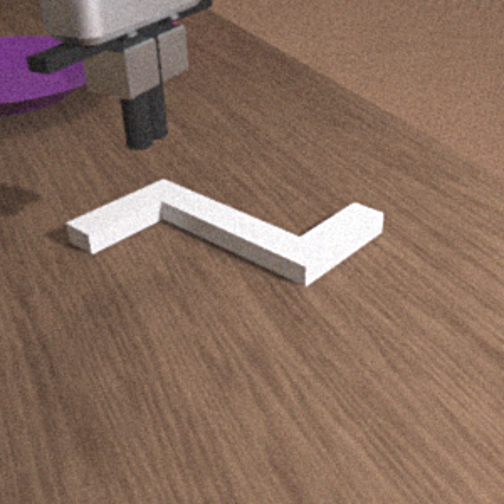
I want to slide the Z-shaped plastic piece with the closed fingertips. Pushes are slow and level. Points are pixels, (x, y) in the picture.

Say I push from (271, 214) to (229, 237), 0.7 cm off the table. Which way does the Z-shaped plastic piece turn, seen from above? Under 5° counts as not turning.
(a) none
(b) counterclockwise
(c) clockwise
c
